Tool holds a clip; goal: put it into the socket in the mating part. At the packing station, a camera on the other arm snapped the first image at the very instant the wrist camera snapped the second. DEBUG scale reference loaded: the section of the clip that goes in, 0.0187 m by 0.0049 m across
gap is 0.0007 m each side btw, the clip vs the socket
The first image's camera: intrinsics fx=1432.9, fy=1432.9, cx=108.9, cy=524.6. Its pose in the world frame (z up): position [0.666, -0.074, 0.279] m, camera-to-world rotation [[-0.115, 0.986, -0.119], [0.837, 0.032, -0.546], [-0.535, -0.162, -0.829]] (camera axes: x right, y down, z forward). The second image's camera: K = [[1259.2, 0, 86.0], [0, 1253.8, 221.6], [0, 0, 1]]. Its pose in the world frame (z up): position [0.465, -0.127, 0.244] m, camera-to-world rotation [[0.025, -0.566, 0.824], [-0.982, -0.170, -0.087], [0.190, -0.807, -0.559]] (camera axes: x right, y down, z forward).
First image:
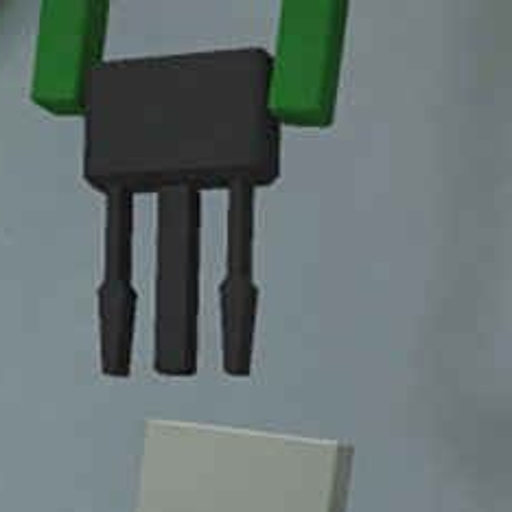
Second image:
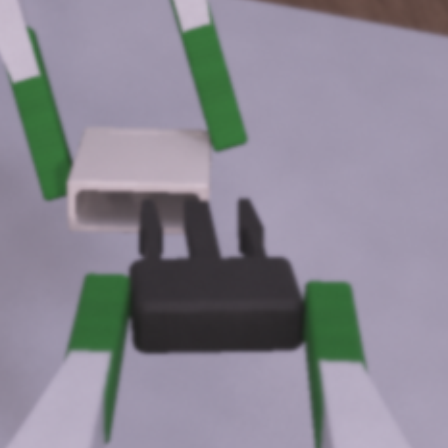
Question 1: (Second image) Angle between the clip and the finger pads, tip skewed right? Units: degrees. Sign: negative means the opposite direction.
-7

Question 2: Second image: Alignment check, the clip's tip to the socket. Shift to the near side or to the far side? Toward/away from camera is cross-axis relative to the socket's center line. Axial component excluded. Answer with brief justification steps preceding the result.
The second image: tip at (195, 212), socket at (137, 209)
The first image: tip at (175, 375), socket at (251, 430)
Let g be the gap along the axis, d the offset away from the second image's camera, and s the offset to the right in the second image
s ≈ 9.2 mm
In the second image it looks -1.0 mm out along the axis: 0.4 g + 0.91 d - 0.05 s = -1.0
In the first image it looks 5.4 mm out along the axis: 1.0 g = 5.4
Solving: g = 5.4 mm, d = -3.0 mm
Answer: far side
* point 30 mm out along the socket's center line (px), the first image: (285, 171)
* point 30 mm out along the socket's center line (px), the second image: (122, 294)
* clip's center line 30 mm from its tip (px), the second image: (214, 306)
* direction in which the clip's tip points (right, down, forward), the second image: [-0.01, -0.43, 0.90]
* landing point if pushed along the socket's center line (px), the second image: (196, 199)
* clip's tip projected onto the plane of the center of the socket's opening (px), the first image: (169, 420)

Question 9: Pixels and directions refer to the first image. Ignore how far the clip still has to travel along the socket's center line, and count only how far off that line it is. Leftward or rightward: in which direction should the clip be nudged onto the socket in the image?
Rightward

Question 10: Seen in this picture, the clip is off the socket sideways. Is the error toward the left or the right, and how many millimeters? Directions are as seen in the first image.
Toward the left, 9.6 mm

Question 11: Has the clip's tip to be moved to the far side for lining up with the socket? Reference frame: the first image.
no

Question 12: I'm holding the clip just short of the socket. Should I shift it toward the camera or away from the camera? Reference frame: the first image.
I should shift it toward the camera.
